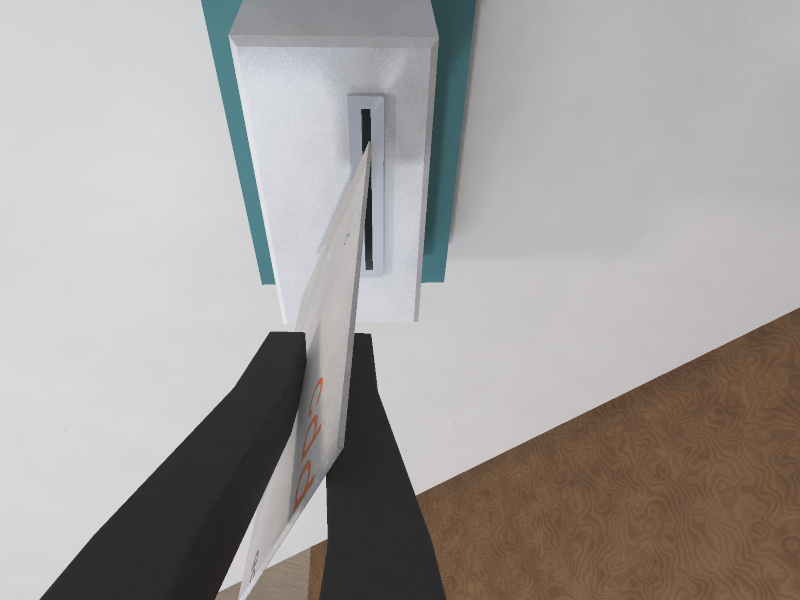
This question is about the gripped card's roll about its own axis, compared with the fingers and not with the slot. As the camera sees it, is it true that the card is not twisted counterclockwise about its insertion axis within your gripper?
Yes
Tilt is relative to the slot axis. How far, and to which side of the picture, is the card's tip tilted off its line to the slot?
3° to the right
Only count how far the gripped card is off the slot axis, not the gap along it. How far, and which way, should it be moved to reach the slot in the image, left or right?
9.3 mm right
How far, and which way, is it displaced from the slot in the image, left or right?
9.3 mm left
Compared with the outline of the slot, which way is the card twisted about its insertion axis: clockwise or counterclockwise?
It's twisted clockwise.
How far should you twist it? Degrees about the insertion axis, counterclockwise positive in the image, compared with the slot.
+23
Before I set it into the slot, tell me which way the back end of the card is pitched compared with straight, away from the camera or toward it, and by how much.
Toward the camera by 5°
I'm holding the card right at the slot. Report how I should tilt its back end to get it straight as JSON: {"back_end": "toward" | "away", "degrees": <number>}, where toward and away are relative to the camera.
{"back_end": "away", "degrees": 5}
